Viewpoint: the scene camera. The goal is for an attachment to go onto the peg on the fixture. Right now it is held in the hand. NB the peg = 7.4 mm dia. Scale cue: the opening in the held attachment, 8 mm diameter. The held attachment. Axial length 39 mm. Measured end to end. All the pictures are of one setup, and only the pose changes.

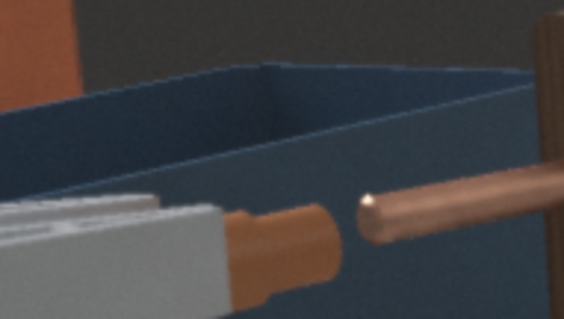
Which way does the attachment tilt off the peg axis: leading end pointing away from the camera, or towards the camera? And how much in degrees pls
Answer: 1° towards

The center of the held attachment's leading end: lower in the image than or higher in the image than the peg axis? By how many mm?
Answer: 1.8 mm lower
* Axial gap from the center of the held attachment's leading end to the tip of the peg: 8.3 mm

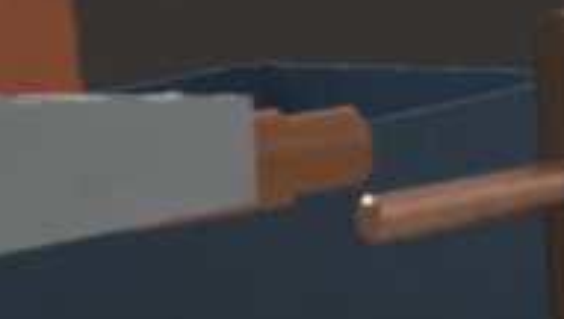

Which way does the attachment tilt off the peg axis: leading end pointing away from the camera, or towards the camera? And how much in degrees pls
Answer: 4° towards

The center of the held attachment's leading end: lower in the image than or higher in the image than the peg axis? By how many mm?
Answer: 11.8 mm higher
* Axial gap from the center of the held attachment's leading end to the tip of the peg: 1.9 mm

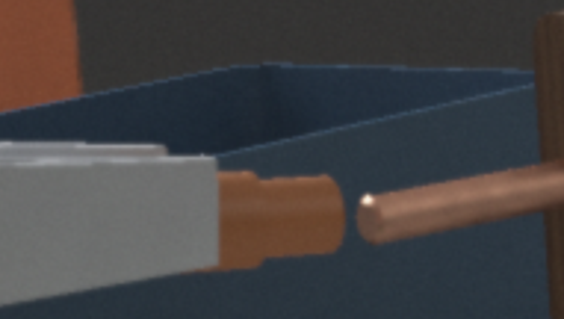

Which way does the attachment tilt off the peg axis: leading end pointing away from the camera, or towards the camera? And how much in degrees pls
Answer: 6° towards

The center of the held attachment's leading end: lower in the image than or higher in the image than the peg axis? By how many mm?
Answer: 2.1 mm higher
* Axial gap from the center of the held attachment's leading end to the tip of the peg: 7.8 mm

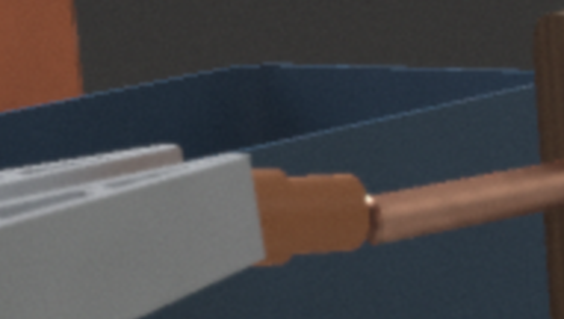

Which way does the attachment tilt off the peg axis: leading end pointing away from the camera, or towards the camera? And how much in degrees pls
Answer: 1° towards

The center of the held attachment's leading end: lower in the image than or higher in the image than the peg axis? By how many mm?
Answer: 1.9 mm higher
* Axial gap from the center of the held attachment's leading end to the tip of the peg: 2.6 mm
